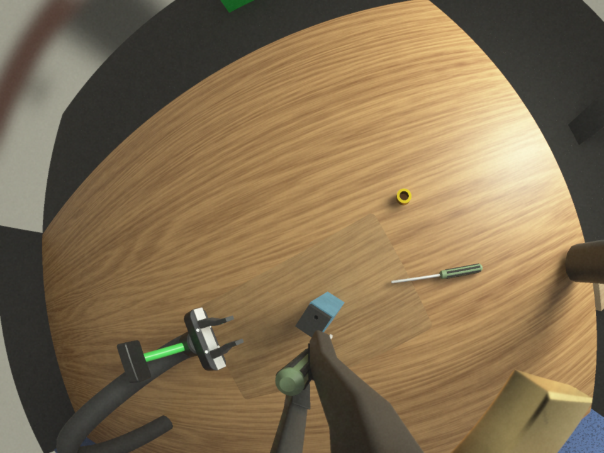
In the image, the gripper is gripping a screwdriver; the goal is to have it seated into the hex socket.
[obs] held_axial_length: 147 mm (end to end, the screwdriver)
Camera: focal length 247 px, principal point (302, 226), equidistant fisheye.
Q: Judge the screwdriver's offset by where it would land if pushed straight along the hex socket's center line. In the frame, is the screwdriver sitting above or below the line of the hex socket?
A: Below
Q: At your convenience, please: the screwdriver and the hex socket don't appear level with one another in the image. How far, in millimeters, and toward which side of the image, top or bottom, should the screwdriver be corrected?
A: Toward the top, 12.7 mm
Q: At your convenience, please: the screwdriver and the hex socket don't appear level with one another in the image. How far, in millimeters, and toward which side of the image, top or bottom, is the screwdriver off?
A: Toward the bottom, 12.7 mm
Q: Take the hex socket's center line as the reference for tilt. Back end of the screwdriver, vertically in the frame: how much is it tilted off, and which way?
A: 8°, up
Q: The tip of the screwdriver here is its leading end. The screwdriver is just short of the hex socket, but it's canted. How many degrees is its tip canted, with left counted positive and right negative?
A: +3°
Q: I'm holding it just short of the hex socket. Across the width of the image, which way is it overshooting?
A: To the right.
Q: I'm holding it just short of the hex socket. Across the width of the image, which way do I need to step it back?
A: To the left.
